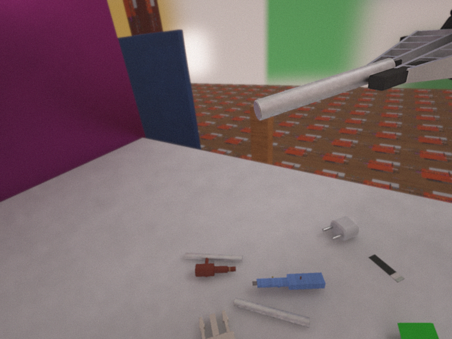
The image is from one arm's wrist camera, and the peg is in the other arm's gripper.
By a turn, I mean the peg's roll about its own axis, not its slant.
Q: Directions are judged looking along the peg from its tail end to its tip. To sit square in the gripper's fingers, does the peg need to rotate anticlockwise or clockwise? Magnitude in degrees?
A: 18° anticlockwise
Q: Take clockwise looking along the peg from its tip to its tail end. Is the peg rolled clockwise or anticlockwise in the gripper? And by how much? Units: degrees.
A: 18° anticlockwise
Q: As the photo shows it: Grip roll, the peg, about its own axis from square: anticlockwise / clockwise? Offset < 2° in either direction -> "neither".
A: anticlockwise
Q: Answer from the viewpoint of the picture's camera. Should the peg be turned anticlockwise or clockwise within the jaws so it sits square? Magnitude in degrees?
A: 18° clockwise
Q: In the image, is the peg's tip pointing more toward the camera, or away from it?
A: toward
